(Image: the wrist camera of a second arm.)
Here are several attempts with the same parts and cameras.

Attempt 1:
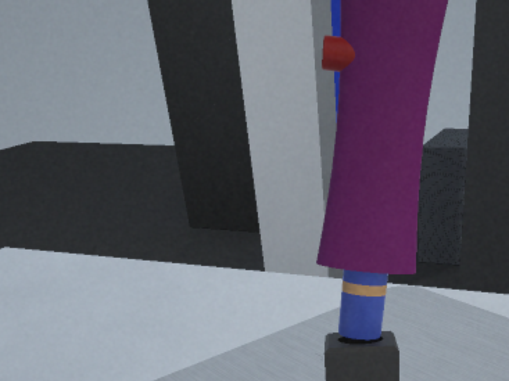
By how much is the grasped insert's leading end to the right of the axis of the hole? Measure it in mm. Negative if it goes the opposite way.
-0.1

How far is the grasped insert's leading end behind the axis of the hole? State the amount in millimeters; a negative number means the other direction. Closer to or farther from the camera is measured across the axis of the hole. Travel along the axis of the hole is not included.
0.0

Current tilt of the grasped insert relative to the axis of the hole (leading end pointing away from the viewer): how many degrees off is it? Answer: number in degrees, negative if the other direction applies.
1

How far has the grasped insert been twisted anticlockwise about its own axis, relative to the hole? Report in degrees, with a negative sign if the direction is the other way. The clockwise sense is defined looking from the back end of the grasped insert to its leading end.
0

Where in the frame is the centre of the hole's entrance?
(360, 339)

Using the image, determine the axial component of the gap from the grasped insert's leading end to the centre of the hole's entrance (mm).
0.4 mm

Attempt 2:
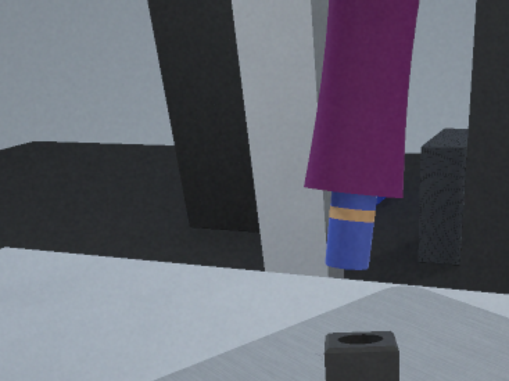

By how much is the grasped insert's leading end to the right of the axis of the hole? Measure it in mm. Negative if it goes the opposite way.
-1.1

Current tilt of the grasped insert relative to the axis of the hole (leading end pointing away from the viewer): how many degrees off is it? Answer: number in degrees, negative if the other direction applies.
-1

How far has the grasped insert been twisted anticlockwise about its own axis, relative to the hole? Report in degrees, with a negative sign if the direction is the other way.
19

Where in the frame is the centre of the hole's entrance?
(360, 339)

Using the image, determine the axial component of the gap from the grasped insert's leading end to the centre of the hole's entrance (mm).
7.0 mm

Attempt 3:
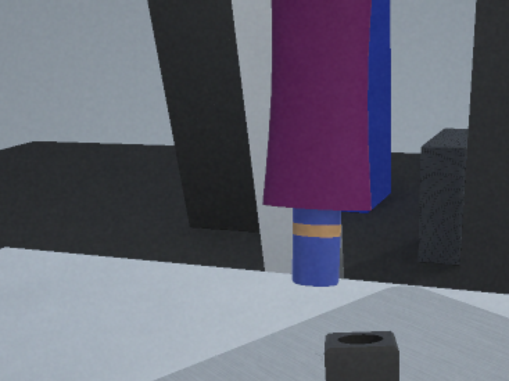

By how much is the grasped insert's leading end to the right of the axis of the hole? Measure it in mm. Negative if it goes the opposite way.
-4.0

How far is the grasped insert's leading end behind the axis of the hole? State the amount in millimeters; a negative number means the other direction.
-2.3

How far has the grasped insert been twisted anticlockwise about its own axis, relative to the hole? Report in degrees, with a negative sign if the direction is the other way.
-1

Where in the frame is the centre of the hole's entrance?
(360, 339)

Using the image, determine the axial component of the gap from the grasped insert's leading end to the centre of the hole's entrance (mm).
6.1 mm

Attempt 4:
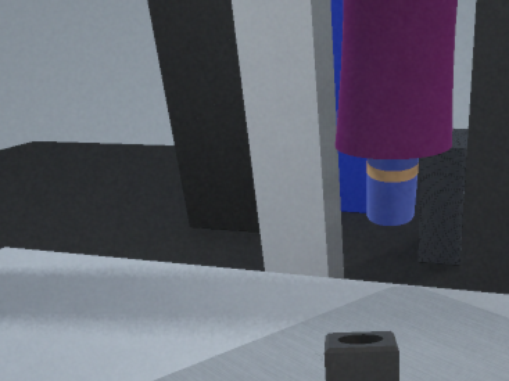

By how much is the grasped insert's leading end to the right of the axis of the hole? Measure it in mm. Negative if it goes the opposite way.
3.0

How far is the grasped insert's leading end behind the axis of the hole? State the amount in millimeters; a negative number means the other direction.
-1.3

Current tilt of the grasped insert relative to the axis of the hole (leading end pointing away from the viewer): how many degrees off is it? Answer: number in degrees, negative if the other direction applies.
30

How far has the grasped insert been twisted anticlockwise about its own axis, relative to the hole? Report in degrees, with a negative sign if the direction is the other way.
0

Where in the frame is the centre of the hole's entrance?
(360, 339)

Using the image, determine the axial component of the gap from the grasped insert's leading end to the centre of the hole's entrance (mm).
11.6 mm

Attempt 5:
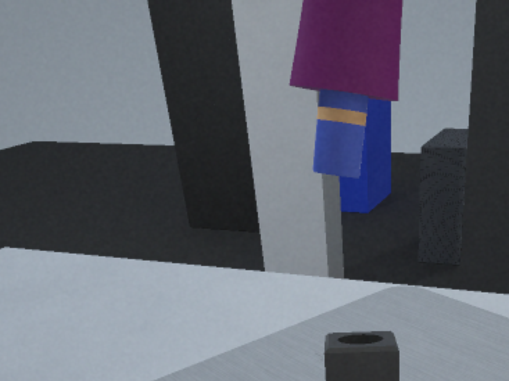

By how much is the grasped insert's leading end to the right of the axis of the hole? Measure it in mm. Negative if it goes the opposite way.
-1.8

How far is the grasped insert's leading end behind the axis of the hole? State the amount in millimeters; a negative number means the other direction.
1.1

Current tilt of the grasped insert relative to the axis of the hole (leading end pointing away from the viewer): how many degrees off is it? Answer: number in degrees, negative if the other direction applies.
0

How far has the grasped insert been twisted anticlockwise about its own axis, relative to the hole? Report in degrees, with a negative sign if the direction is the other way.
1

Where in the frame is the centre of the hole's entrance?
(360, 339)

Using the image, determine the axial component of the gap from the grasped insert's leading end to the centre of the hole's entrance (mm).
15.0 mm

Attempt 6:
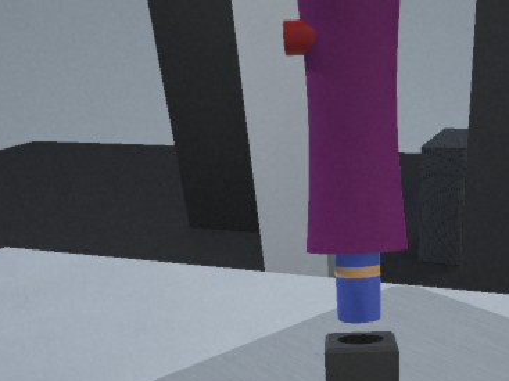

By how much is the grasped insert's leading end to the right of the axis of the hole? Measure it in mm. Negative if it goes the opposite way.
-0.1

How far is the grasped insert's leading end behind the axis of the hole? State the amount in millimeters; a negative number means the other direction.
0.0

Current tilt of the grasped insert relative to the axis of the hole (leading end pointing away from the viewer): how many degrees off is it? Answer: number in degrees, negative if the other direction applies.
0

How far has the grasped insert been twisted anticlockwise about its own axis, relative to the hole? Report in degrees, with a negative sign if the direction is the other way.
0

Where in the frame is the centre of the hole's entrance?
(360, 339)

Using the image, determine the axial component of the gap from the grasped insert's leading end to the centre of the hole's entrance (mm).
2.0 mm
